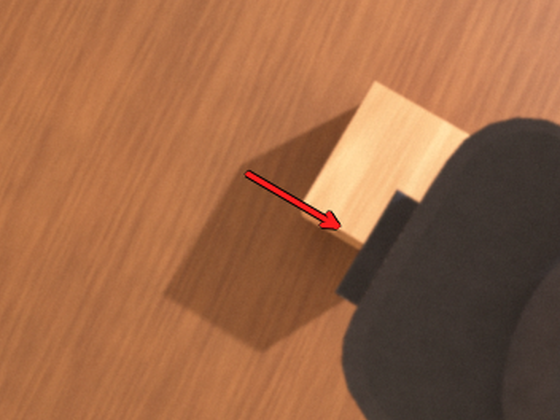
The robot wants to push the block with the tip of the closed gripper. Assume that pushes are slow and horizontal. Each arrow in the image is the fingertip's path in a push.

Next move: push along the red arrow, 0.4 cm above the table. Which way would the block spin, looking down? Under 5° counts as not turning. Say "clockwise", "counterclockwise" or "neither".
counterclockwise
